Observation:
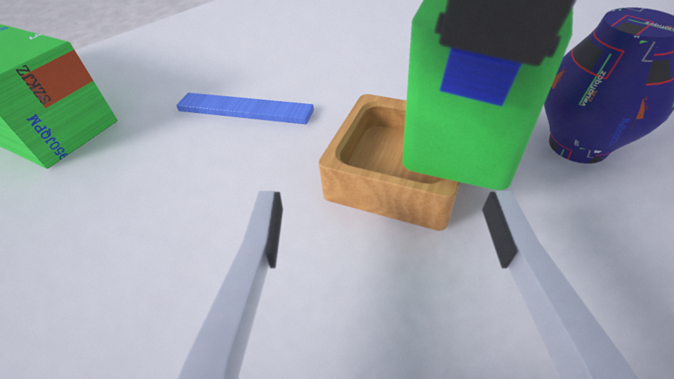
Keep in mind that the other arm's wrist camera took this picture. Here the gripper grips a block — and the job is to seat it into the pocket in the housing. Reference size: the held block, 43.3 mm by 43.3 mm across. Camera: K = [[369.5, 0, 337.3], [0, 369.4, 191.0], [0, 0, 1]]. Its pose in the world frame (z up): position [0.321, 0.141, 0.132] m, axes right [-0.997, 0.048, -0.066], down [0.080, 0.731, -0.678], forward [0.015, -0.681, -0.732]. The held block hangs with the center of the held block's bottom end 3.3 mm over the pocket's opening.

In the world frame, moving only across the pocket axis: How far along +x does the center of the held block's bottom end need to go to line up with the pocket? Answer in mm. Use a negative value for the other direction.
24.1
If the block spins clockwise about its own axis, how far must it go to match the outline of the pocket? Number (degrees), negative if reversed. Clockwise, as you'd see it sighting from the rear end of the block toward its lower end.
0
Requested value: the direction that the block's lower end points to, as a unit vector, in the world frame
[-0.02, -0.05, -1.00]
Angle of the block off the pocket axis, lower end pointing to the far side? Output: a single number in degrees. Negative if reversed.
3
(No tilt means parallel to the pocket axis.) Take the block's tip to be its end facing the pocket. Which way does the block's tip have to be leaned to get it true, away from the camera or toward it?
Toward
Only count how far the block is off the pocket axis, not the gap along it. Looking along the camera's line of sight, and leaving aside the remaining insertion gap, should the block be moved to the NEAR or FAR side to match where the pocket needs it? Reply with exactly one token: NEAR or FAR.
FAR
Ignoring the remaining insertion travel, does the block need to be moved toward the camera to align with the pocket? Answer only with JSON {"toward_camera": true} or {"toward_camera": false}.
{"toward_camera": false}
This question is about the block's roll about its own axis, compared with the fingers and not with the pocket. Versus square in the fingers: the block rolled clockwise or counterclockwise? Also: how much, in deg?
0°
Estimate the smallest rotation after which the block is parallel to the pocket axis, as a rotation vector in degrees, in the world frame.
[3, -1, 0]
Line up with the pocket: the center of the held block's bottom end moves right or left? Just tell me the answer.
left
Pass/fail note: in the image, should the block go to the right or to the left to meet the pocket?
To the left
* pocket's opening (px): (400, 137)
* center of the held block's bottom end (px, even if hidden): (462, 145)
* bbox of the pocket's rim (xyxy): [334, 100, 462, 183]
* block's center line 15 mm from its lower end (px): (468, 117)
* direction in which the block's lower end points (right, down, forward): [0.09, 0.64, 0.76]
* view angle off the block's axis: 48°
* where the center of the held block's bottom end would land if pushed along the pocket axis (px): (460, 151)
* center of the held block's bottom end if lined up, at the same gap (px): (401, 131)
